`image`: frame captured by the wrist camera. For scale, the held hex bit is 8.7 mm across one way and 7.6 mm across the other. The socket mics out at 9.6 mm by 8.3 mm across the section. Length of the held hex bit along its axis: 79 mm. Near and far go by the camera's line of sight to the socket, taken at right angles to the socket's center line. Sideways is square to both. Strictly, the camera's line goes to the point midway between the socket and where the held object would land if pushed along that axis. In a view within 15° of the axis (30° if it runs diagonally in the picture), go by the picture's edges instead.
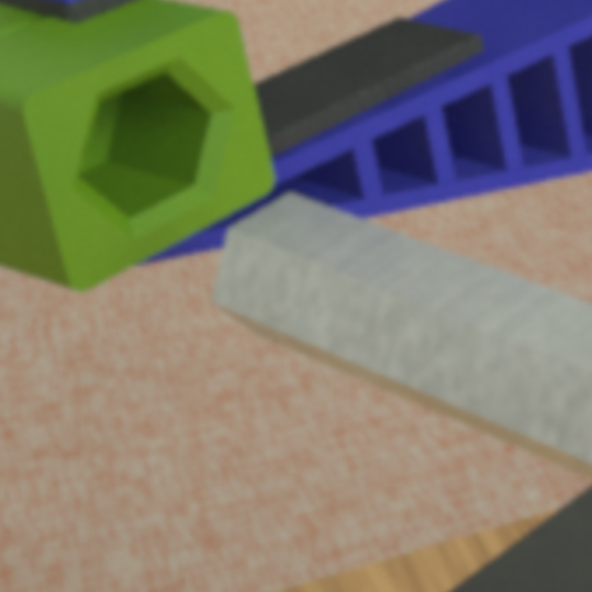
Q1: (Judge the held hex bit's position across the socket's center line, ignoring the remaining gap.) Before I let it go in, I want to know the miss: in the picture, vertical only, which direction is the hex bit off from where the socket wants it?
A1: Down
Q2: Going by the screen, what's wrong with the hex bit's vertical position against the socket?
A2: It's low
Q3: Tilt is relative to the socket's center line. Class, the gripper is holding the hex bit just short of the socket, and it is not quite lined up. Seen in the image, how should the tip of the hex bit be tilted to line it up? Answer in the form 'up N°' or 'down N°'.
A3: down 4°
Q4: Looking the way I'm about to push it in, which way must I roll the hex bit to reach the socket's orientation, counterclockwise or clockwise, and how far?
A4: Clockwise, 3°.
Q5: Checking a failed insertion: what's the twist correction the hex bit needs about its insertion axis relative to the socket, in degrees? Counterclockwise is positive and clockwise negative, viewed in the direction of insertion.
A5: -3°
